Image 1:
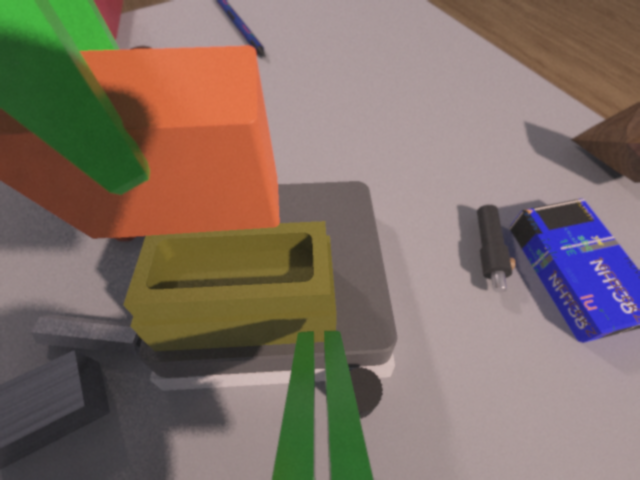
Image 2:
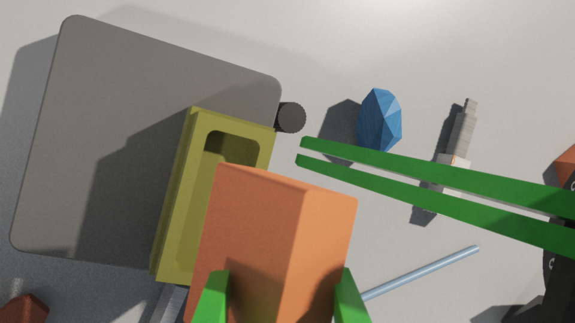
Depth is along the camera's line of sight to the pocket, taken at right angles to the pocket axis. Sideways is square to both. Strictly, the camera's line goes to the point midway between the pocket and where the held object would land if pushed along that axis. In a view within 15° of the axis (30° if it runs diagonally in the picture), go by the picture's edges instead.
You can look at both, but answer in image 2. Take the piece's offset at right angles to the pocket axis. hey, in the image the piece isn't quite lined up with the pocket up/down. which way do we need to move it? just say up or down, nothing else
up
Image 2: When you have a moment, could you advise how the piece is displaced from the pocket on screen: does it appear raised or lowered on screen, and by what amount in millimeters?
Lowered, 7 mm
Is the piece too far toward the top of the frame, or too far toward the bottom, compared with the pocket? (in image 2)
Too far toward the bottom
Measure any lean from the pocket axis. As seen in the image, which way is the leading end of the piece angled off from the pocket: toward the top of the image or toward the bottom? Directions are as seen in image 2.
top
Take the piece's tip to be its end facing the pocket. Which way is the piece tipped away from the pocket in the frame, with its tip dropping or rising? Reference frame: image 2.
rising
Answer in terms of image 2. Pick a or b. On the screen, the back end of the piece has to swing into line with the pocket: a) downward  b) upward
b
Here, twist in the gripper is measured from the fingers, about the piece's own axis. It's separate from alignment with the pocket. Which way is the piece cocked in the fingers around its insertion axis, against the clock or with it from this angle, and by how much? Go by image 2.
With the clock, 17°
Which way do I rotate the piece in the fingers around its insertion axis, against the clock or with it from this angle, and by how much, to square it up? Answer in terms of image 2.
Against the clock, 17°
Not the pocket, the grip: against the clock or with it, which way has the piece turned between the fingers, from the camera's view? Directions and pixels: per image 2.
with
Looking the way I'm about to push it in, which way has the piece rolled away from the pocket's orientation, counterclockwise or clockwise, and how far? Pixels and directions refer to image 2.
Counterclockwise, 2°.
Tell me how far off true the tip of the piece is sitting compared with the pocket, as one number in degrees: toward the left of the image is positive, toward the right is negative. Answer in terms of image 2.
17°
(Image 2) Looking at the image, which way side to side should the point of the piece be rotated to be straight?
Right
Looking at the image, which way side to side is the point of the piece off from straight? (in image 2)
Left
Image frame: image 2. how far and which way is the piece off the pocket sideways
2 mm left
